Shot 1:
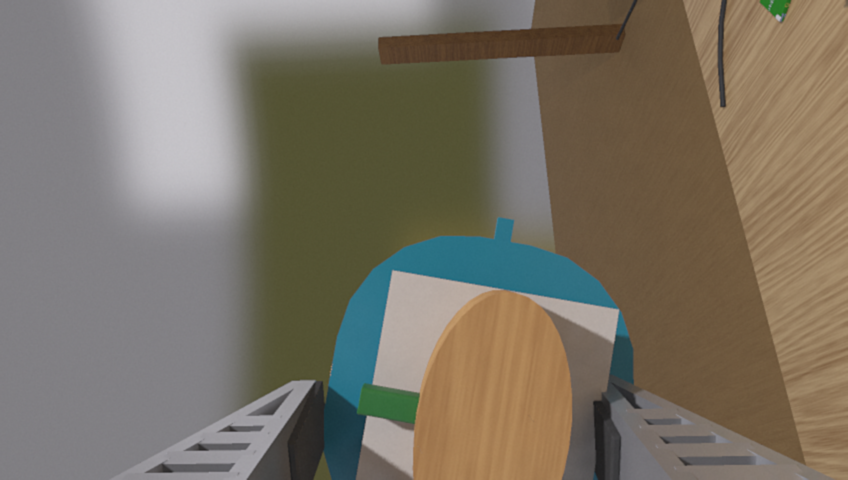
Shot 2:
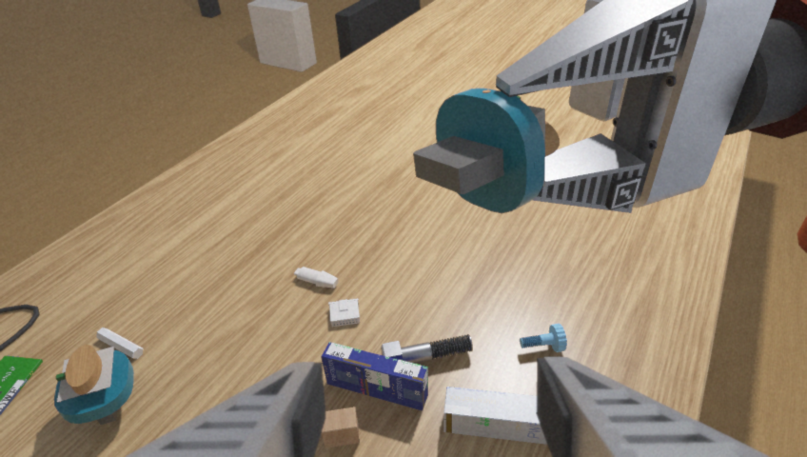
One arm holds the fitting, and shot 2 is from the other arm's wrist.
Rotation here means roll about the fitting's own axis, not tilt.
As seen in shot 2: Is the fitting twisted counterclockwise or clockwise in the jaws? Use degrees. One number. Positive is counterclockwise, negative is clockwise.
+11
